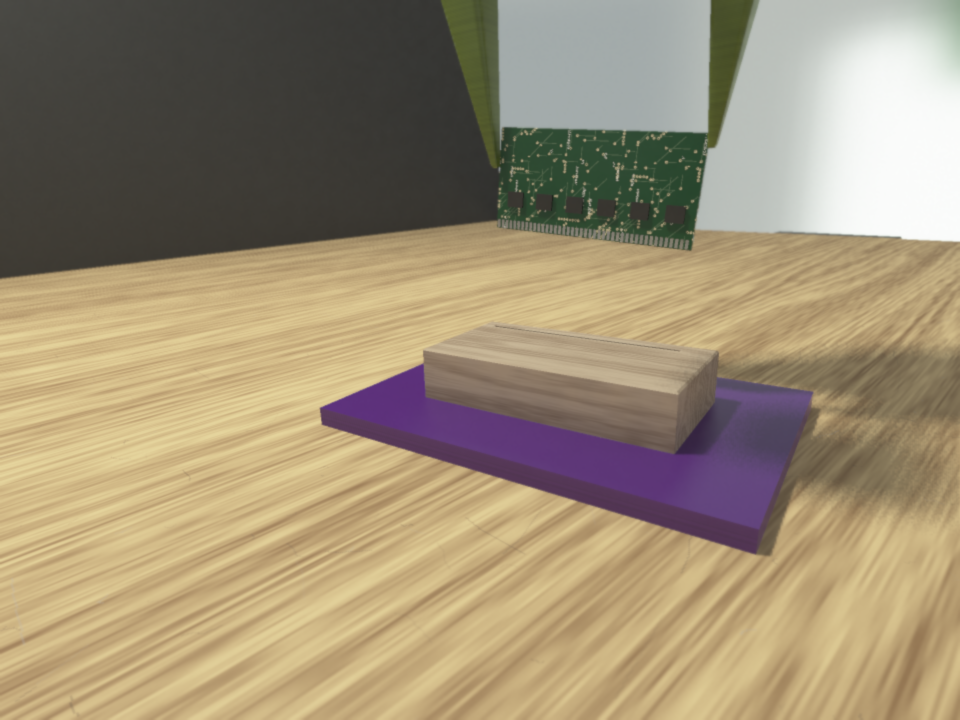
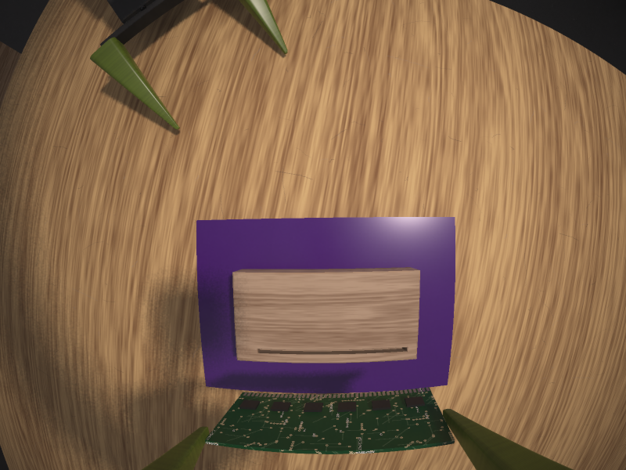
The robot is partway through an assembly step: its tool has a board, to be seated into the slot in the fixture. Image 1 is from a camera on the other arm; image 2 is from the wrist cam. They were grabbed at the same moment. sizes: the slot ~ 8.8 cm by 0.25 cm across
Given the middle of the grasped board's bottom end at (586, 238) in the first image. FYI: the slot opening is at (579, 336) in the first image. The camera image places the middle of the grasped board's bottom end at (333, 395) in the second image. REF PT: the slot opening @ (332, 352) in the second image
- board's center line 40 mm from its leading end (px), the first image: (596, 138)
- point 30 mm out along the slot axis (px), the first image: (580, 269)
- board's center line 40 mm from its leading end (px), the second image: (325, 446)
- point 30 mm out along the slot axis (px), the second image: (333, 373)
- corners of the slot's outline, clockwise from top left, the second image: (259, 349), (405, 347), (405, 351), (259, 353)
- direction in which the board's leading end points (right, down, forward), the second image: [0.13, 0.02, 0.99]
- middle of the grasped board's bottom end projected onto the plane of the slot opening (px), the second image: (332, 361)
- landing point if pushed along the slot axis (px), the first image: (584, 333)
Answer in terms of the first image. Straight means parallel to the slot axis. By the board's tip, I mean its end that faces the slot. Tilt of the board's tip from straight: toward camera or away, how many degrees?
Away, 2°
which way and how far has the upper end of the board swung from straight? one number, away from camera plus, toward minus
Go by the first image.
-2°
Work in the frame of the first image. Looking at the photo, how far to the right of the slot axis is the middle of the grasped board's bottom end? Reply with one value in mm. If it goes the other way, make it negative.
2.6
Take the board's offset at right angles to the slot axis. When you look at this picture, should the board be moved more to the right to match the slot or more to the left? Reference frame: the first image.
left
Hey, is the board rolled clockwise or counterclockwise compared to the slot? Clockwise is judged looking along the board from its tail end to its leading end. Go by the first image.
counterclockwise
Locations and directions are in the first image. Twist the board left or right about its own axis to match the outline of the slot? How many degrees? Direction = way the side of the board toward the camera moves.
left, 3°
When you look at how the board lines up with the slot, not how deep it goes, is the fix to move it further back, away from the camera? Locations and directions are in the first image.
No
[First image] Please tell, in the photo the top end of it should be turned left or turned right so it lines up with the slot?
left
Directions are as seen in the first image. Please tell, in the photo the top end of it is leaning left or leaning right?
right
